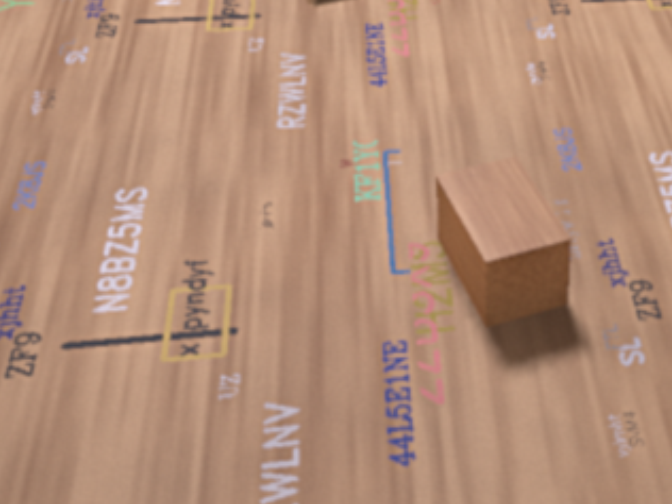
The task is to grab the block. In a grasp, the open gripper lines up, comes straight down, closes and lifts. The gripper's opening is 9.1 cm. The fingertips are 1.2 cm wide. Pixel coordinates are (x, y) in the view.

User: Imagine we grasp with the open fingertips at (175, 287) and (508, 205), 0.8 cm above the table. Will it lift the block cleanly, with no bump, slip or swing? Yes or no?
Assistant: No
